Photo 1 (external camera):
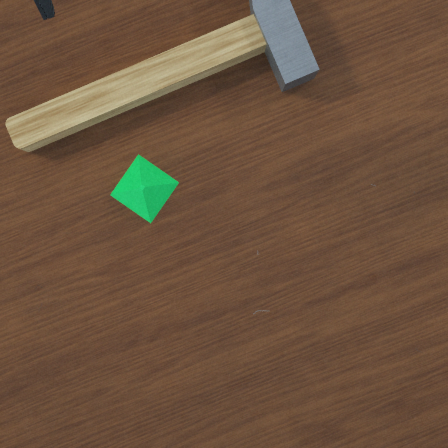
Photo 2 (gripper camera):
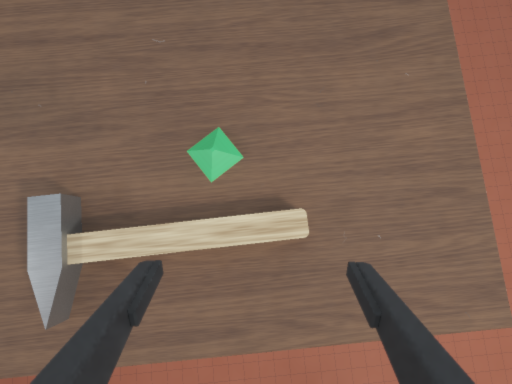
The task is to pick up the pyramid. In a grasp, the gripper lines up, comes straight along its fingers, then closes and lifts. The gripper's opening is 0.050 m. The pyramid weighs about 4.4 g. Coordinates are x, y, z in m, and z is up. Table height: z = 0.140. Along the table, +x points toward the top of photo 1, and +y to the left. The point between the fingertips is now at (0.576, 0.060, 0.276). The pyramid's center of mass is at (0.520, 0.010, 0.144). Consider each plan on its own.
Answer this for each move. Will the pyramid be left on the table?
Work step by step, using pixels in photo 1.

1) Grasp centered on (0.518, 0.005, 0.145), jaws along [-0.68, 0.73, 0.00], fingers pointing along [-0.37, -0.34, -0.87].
Open fingertips: (122, 217) and (180, 164)
Their height above the table: 0.005 m
Way in: clear.
The fingers overlap it by 0.010 m from their tips.
They meet a corner or a slope.
That's too steep for friction to hold.
Answer: Yes

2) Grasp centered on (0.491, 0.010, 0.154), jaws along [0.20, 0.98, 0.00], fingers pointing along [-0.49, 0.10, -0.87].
Open fingertips: (102, 224) and (180, 240)
Their height above the table: 0.014 m
Way in: clear.
Between the pads: nothing. They close 0.014 m to the side of it.
Answer: Yes
